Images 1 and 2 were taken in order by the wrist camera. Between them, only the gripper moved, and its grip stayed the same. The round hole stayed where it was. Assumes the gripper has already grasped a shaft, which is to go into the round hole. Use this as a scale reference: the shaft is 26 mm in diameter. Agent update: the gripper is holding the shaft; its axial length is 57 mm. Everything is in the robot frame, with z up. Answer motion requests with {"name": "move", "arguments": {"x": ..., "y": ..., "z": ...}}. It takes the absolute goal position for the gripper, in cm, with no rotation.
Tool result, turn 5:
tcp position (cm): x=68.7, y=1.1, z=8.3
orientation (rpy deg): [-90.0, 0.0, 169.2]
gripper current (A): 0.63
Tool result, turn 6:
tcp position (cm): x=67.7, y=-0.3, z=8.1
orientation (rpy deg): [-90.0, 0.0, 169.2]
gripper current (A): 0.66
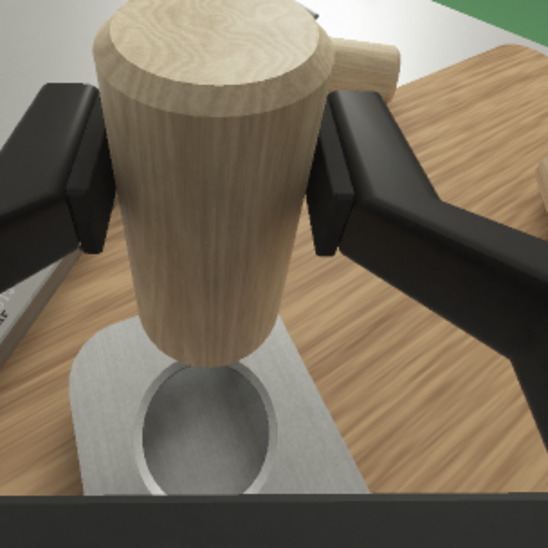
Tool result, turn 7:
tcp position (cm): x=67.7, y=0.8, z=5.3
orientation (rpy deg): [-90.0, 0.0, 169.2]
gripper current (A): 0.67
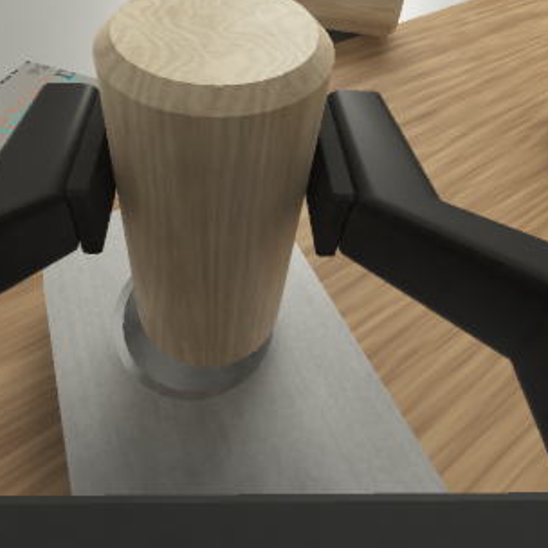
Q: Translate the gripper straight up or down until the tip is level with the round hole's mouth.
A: {"name": "move", "arguments": {"x": 67.7, "y": 0.8, "z": 5.1}}

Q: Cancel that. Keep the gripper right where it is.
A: {"name": "move", "arguments": {"x": 67.7, "y": 0.8, "z": 5.3}}
